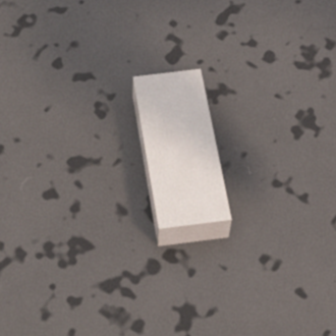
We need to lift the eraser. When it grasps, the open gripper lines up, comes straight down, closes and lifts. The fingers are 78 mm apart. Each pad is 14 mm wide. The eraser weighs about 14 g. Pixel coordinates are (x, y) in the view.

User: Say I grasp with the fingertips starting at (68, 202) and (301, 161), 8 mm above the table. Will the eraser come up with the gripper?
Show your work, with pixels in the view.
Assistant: Way in: clear.
The fingers overlap it by 5 mm from their tips.
Width at the pads: 23 mm
Once gripped, the pads press on it head-on.
Weight: about 14 g
Center of mass: (179, 155), 11 mm horizontally from the middle of where it's gripped
The pads can hold that.
Answer: Yes
